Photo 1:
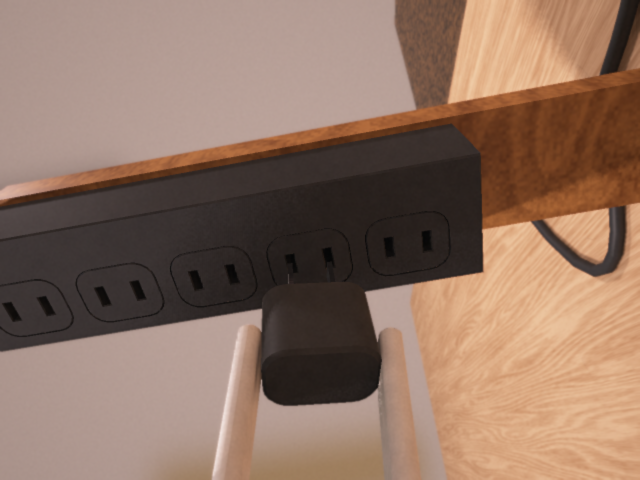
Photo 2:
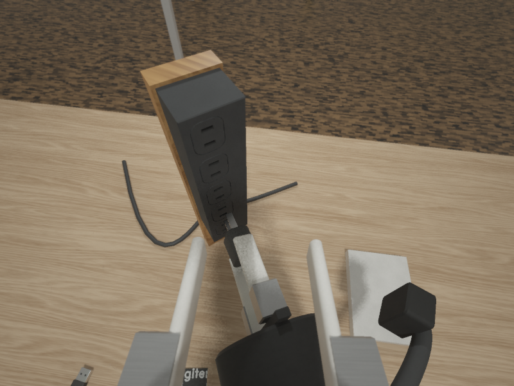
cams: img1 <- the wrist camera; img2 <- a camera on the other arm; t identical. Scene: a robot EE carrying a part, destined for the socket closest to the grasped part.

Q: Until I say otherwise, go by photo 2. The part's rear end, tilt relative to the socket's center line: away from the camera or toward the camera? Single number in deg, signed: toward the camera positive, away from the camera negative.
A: -1
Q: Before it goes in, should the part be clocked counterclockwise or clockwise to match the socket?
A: counterclockwise
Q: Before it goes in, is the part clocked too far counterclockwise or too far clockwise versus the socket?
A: clockwise
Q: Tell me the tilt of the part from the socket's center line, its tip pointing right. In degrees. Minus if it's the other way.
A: 7
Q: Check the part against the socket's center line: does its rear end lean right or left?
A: Left
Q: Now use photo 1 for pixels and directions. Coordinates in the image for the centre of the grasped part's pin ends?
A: (309, 269)
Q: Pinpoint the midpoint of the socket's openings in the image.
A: (310, 261)
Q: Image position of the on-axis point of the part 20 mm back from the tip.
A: (314, 311)
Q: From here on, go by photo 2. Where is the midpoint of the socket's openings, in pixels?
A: (222, 211)
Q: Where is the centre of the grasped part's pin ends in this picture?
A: (227, 216)
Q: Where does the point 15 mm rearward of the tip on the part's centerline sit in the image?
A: (233, 230)
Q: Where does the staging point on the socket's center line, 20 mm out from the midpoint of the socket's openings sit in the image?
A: (232, 228)
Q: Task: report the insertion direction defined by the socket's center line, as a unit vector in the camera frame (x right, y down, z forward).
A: [-0.53, -0.73, 0.44]
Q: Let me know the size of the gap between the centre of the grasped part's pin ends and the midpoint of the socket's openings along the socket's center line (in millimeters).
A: 7 mm
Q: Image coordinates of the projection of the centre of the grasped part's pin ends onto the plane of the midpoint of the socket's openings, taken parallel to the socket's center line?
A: (223, 211)
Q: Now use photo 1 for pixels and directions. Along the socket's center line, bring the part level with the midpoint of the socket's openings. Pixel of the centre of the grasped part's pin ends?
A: (309, 258)
